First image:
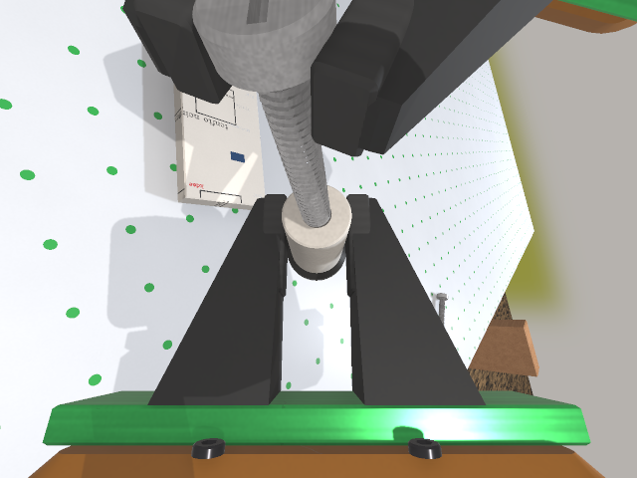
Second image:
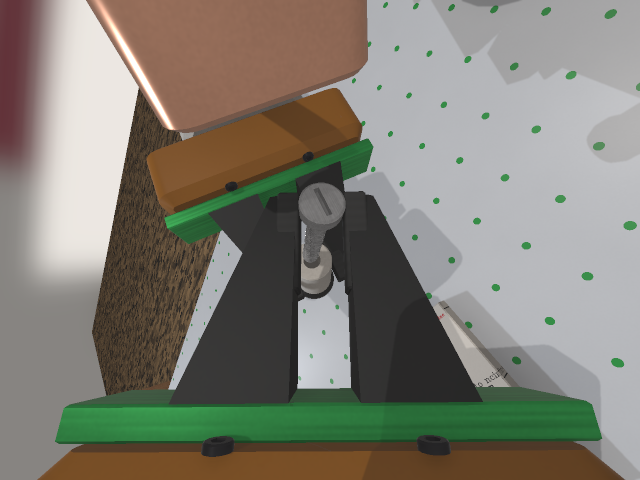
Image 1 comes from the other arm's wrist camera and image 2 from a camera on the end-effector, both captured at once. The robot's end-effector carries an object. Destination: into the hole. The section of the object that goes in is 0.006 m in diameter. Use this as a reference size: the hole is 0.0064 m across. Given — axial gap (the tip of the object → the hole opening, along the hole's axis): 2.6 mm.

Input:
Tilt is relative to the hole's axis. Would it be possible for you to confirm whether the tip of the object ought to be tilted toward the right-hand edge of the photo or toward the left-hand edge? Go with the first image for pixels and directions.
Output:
It ought to be tilted toward the left-hand edge.

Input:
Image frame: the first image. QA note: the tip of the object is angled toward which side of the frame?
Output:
Right

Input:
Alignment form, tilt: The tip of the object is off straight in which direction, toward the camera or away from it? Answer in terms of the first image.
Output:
The tip is off straight by 3° toward the camera.

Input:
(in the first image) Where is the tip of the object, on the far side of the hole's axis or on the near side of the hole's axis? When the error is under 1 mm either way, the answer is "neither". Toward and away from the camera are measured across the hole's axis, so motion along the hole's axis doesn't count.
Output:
Near side

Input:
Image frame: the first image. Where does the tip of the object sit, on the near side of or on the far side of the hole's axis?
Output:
Near side
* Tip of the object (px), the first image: (316, 214)
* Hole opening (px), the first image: (316, 213)
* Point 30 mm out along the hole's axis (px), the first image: (316, 111)
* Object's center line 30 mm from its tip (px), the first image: (286, 94)
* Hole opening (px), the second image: (311, 260)
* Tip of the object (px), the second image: (310, 255)
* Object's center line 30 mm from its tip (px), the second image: (318, 219)
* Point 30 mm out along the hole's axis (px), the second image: (307, 227)
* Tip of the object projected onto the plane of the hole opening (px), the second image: (310, 257)
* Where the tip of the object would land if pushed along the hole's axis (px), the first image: (316, 219)
